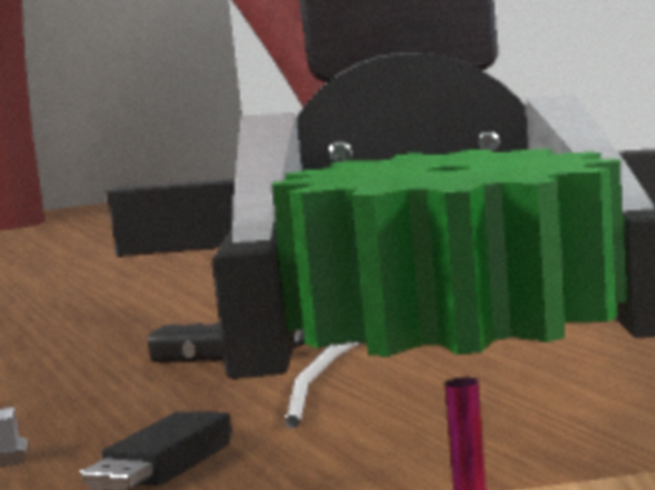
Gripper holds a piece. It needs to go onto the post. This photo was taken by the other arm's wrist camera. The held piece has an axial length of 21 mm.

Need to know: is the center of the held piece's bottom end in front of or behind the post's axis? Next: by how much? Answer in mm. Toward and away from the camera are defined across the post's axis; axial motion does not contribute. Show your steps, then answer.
Lower end at (459, 308), post at (461, 382)
Gap along the axis ≈ 11.6 mm
Pushed straight on, it lands at (464, 384)
Its miss has a component of 2.3 px toward the viewer
Scale that way ≈ 2.01 px/mm
Offset = 2.3 / 2.01 = 1.1 mm
Answer: in front, 1.1 mm

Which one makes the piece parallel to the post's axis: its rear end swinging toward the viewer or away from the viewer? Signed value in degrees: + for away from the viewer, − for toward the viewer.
0
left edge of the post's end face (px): (443, 383)
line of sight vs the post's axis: 73°
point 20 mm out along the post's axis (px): (451, 251)
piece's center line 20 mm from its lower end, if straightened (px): (448, 173)
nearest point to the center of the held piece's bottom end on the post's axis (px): (455, 307)
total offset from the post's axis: 1.2 mm
